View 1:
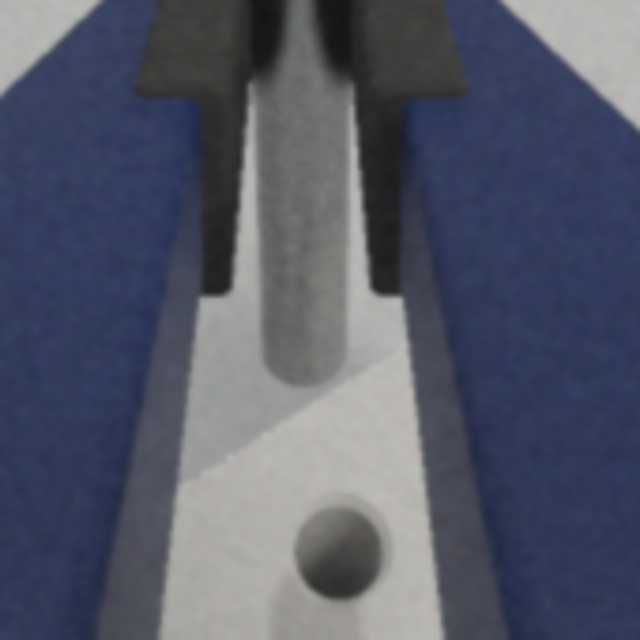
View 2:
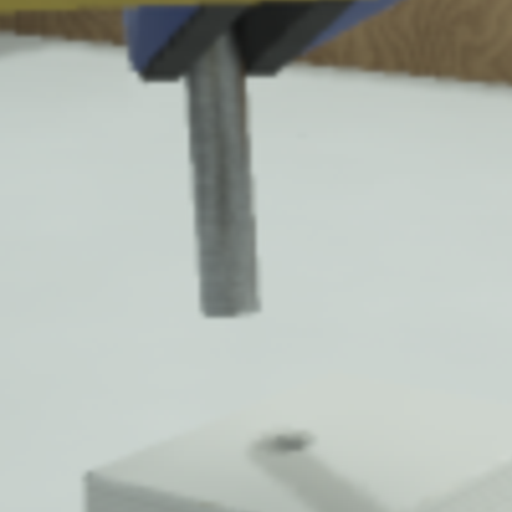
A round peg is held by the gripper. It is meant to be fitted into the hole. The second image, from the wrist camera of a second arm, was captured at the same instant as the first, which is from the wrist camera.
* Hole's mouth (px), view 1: (338, 547)
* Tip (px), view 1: (304, 348)
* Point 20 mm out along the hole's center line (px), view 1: (342, 433)
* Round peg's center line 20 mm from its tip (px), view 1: (302, 194)
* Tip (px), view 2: (230, 312)
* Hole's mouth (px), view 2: (279, 440)
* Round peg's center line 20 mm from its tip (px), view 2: (221, 169)
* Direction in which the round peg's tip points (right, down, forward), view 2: [0.05, 0.98, 0.21]
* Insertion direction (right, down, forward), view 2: [-0.01, 0.95, 0.31]
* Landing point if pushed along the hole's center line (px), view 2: (233, 421)
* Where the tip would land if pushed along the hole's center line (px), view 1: (304, 439)
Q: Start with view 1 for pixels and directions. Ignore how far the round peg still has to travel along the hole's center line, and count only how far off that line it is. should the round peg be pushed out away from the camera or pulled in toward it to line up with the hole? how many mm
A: pulled in toward the camera, 10.3 mm
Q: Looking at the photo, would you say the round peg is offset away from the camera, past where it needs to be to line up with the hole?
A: Yes
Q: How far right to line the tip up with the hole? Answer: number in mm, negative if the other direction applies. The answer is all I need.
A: 3.6
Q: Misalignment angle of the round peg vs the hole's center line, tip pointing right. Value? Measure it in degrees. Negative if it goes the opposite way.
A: 1
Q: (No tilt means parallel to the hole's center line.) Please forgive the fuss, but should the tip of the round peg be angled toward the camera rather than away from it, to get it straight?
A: No
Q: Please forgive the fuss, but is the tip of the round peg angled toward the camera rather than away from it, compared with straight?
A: Yes
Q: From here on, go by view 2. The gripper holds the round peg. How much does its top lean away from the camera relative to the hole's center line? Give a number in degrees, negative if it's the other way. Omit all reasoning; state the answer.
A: 6
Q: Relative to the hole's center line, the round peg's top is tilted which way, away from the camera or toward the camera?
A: Away
